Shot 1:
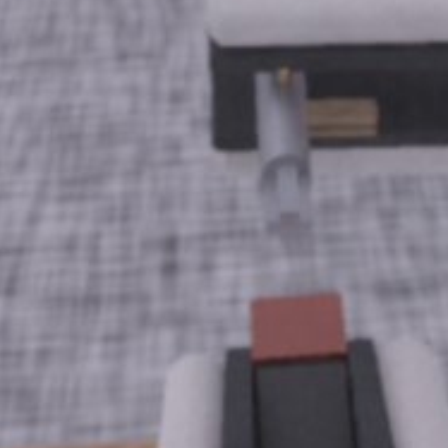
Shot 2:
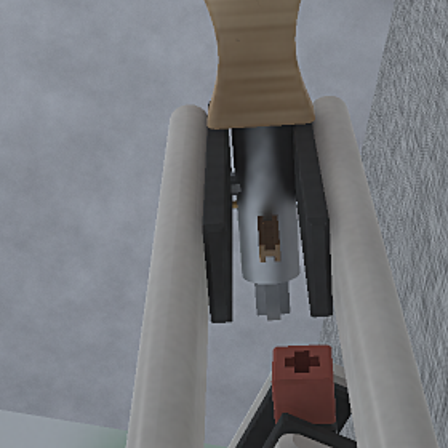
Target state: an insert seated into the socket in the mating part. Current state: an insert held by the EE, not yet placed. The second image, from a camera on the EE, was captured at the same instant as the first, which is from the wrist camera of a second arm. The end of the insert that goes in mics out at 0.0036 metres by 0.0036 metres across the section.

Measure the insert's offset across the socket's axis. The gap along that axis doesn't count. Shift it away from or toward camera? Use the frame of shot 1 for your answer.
Away
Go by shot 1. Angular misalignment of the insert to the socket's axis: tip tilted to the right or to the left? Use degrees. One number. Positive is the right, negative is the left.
-1
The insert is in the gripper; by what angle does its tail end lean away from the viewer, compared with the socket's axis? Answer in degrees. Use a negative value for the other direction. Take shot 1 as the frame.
1
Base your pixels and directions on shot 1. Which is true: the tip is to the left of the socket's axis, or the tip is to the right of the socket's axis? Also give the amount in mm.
Left, 0.1 mm
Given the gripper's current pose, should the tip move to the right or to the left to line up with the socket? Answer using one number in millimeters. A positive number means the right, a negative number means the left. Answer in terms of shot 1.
0.1
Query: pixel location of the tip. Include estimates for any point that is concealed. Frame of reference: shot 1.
[289, 227]
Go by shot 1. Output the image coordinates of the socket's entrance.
[297, 319]
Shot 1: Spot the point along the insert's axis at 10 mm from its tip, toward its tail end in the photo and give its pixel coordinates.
[283, 135]
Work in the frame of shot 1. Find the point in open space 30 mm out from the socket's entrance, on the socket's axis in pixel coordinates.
[275, 46]
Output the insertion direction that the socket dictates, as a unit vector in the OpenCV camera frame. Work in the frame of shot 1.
[0.04, 0.76, -0.65]
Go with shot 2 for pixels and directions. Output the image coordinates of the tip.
[273, 310]
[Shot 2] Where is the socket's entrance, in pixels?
[302, 361]
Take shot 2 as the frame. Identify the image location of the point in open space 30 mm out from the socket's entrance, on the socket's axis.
[282, 112]
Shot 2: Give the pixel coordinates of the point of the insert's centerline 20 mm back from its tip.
[262, 144]
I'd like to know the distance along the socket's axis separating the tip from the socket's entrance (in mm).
6.7 mm
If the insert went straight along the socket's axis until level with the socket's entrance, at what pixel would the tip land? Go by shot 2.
[277, 362]
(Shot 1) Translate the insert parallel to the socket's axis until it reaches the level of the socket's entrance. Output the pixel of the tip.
[294, 296]
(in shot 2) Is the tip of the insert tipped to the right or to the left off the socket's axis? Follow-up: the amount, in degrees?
Left, 1 degree
